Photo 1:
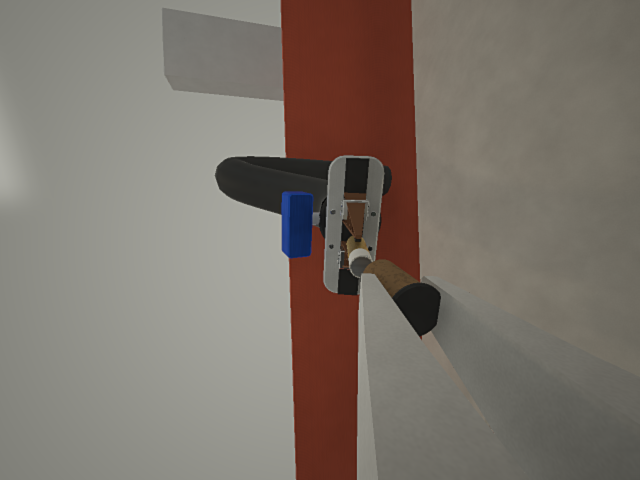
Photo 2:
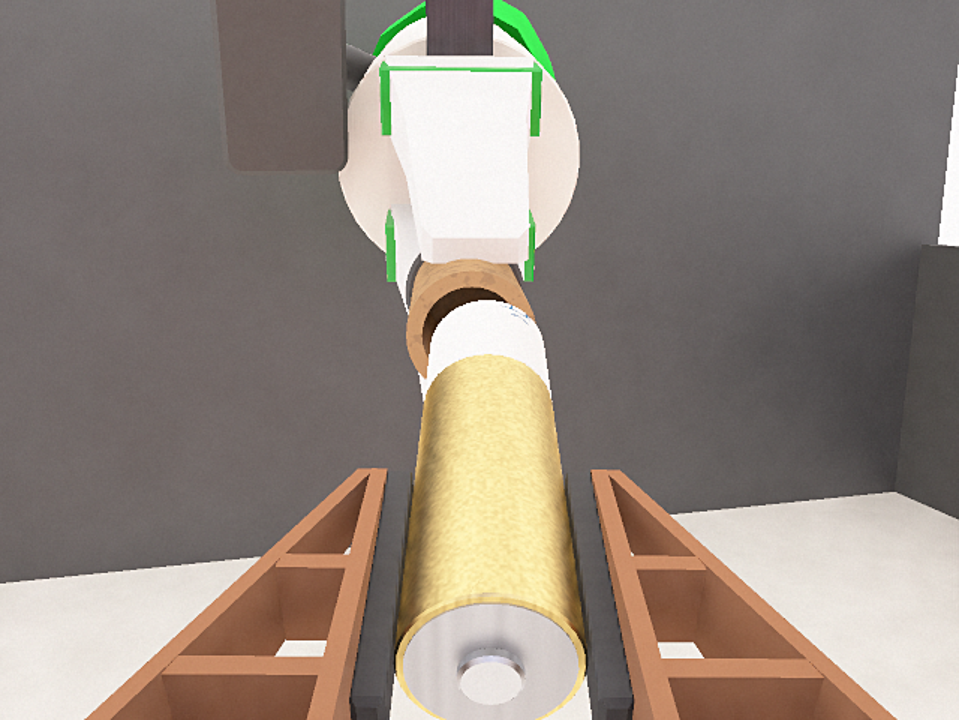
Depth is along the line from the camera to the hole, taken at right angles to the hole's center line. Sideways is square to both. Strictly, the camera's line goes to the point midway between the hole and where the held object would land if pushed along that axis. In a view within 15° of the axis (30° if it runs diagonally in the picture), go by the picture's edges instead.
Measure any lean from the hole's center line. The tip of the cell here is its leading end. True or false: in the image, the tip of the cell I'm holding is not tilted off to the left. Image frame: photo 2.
True
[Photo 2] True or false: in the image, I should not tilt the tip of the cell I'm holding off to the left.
False
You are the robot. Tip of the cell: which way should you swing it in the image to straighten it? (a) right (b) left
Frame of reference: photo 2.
b
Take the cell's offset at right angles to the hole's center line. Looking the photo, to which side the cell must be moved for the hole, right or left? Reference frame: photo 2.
Left
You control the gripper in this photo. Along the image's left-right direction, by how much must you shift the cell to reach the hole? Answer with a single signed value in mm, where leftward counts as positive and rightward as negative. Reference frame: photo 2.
+1.2 mm
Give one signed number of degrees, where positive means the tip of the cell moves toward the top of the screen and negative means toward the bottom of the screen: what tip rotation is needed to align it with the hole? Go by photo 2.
-13
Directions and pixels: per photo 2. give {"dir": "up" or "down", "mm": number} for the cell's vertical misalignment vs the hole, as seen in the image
{"dir": "up", "mm": 3.0}
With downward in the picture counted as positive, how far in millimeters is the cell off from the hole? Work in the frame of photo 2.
-3.0 mm
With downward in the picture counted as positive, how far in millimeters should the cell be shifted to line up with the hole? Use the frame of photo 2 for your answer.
+3.0 mm
